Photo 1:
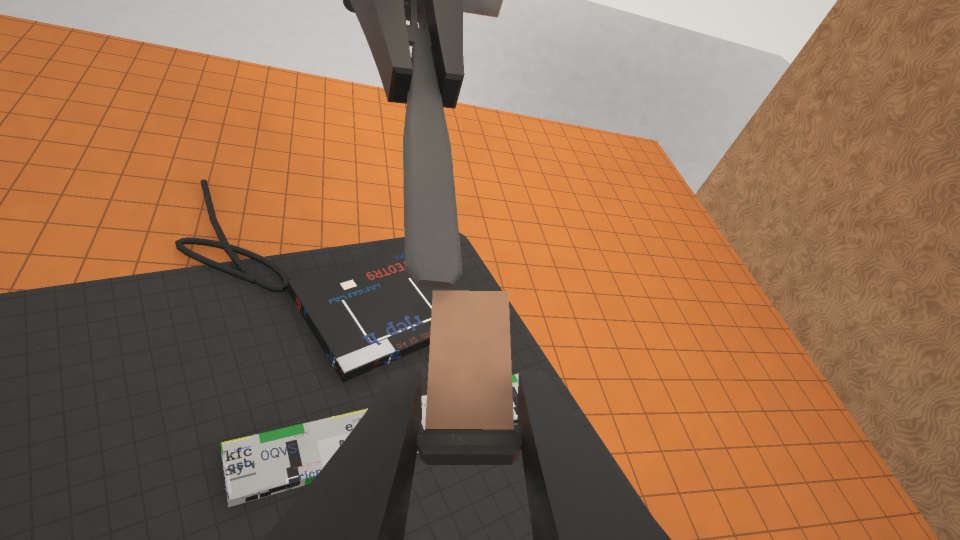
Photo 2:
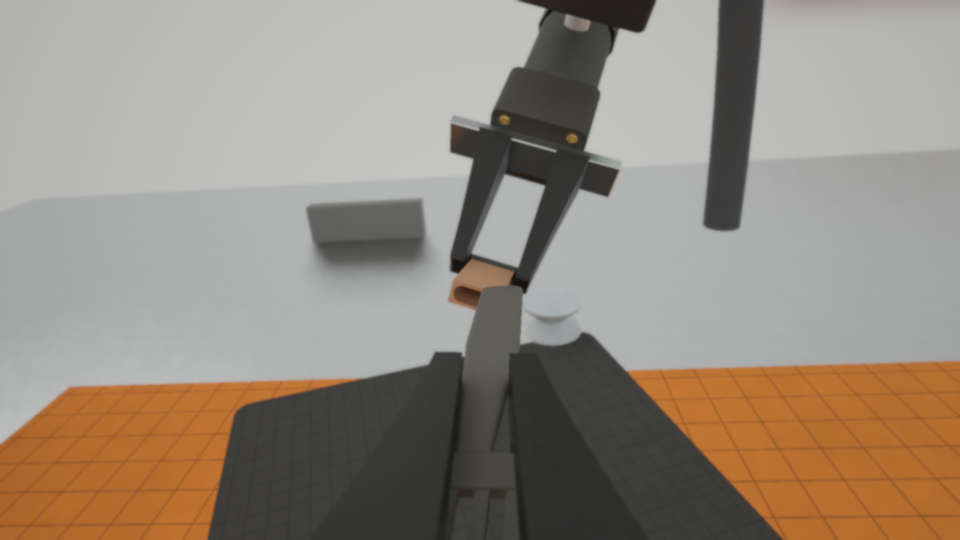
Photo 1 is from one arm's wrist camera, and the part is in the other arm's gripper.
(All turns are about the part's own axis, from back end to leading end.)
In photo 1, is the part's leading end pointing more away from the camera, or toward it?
Toward
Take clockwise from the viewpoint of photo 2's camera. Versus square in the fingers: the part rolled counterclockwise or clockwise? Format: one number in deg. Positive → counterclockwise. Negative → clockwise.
4
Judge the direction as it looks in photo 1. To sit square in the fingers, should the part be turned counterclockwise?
Yes
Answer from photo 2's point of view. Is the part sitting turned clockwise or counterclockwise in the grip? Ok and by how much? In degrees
Counterclockwise, 4°
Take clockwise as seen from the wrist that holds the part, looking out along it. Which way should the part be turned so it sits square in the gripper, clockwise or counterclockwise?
Clockwise
